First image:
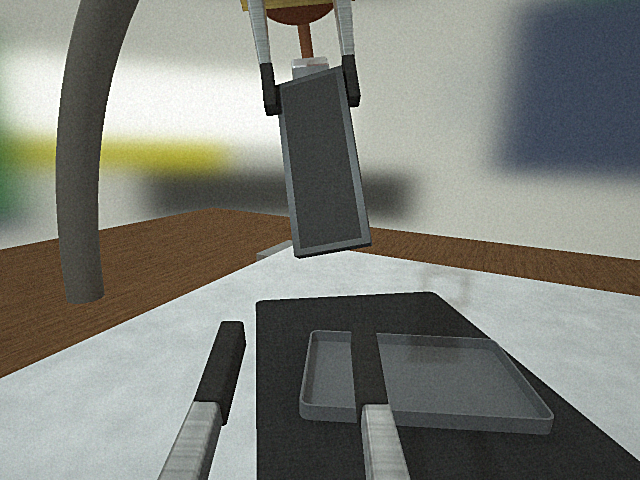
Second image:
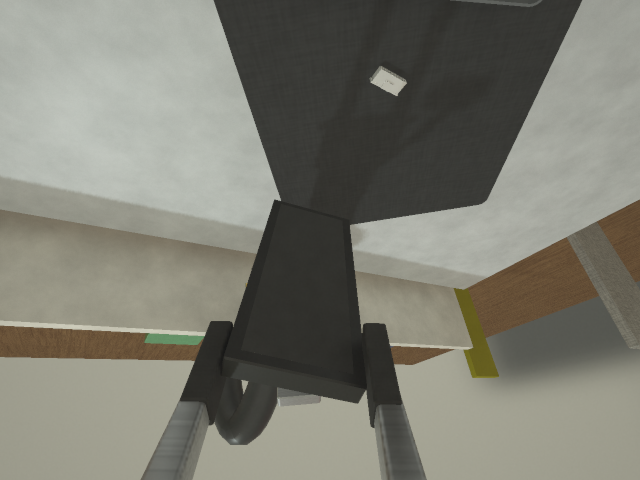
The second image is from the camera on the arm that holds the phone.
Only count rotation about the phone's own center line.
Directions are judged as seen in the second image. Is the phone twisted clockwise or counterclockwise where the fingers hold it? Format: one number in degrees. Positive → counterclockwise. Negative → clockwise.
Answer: -16
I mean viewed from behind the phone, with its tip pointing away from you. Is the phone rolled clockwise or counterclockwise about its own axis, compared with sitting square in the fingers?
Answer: Clockwise
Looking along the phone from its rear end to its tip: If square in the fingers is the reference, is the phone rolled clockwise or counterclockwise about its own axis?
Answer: Clockwise
